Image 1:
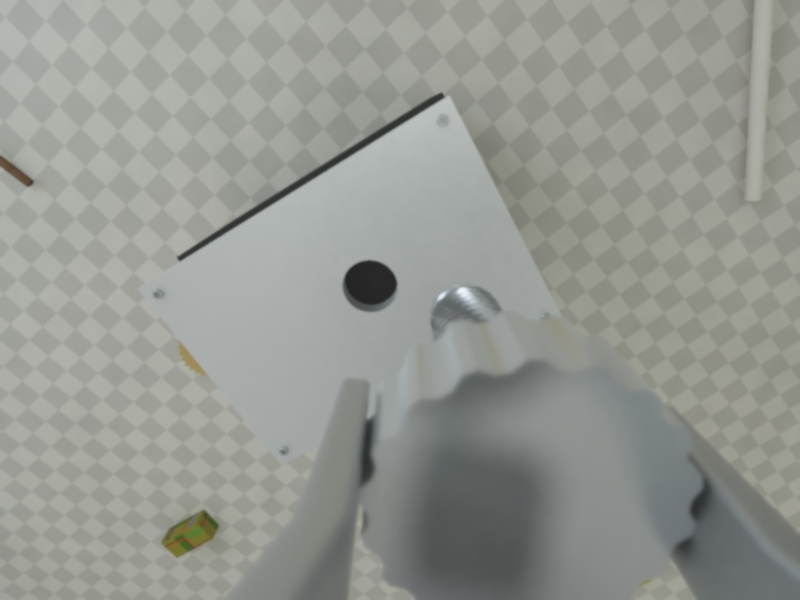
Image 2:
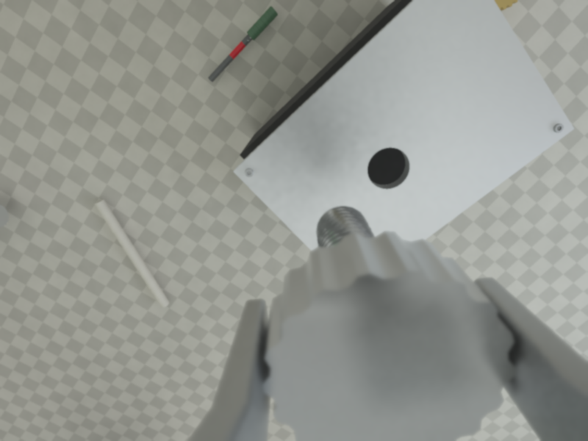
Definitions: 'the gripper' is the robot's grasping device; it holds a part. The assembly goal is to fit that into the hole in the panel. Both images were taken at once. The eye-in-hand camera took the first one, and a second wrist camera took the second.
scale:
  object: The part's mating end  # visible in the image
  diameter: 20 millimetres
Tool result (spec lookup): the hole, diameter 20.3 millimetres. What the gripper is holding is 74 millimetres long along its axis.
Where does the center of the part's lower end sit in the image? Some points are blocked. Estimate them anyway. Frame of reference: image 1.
(464, 315)
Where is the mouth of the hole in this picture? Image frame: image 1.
(370, 286)
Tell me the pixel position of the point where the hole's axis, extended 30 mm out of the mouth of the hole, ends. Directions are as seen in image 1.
(364, 318)
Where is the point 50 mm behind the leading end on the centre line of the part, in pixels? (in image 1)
(497, 416)
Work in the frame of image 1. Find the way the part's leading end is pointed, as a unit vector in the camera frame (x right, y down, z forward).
[0.00, -0.34, 0.94]
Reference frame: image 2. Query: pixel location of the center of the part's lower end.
(341, 229)
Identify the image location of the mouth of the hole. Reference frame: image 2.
(388, 168)
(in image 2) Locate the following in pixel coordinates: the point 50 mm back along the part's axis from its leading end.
(365, 306)
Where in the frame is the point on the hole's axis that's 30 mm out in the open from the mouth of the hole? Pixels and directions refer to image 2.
(406, 185)
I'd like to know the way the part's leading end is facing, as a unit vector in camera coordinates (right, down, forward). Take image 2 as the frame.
[0.00, -0.37, 0.93]
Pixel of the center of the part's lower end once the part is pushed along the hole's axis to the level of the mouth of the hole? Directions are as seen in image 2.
(330, 194)
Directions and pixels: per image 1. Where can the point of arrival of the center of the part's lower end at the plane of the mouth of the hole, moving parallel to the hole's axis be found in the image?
(450, 268)
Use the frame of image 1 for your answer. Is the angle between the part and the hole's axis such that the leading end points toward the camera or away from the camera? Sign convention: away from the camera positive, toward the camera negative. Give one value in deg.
1
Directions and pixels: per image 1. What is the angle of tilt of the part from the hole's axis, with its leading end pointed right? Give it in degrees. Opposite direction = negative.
0
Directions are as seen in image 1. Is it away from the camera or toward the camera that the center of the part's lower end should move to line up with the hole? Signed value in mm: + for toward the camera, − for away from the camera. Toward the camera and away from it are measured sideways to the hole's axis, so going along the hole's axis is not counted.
-5.2
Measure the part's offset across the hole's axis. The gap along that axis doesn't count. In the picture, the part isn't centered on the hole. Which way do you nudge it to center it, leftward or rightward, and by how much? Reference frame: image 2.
Rightward, 27.1 mm
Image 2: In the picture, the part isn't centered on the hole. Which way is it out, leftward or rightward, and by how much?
Leftward, 27.1 mm
